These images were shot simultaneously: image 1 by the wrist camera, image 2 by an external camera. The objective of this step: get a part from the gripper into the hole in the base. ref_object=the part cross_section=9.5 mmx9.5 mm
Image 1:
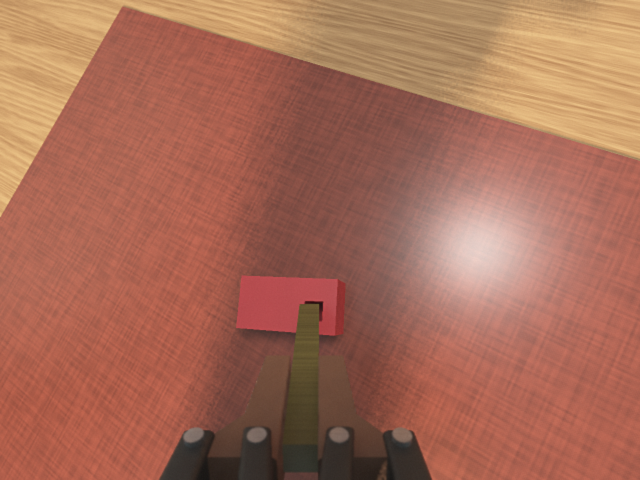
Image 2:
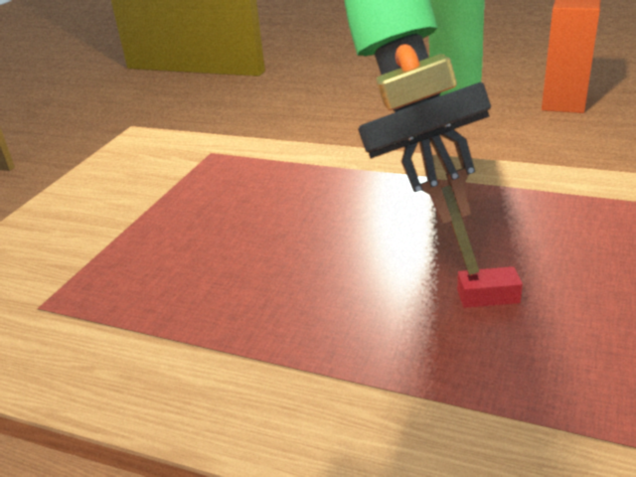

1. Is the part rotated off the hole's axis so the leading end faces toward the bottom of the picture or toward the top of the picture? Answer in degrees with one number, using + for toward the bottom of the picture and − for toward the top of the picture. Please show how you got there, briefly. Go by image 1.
Leading end at [309, 312]
50 mm back along its center line: [305, 377]
If it were straight, that would be at [271, 310]
The difference has a component of 65.3 px toward the bottom of the picture
At about 2.87 px/mm, that's 65.3 / 2.87 = 22.8 mm
Its back end leans asin(22.8 / 50) = 27° that way, so its leading end points toward the top of the picture
=> -27
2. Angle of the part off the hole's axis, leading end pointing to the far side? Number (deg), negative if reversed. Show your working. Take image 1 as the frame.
Leading end at [309, 312]
50 mm back along its center line: [305, 377]
If it were straight, that would be at [271, 310]
The difference has a component of 32.9 px to the near side
At about 2.62 px/mm, that's 32.9 / 2.62 = 12.6 mm
Its back end leans asin(12.6 / 50) = 15° that way, so its leading end points to the far side
=> +15
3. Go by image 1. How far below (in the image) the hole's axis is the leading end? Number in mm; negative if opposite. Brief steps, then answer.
Leading end at [309, 312], hole at [313, 310]
Gap along the axis ≈ 4.9 mm
Pushed straight in, it lands at [312, 312]
Its miss has a component of 2.0 px toward the bottom of the picture
Scale that way ≈ 2.02 px/mm
Offset = 2.0 / 2.02 = 1.0 mm
=> +1.0
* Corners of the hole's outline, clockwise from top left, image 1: [304, 300], [323, 301], [322, 321], [303, 320]
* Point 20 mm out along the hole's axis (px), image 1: [301, 310]
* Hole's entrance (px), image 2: [473, 277]
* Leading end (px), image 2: [473, 272]
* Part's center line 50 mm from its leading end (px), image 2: [456, 222]
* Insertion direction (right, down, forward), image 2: [0.08, 0.83, 0.55]
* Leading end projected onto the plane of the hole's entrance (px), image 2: [473, 276]
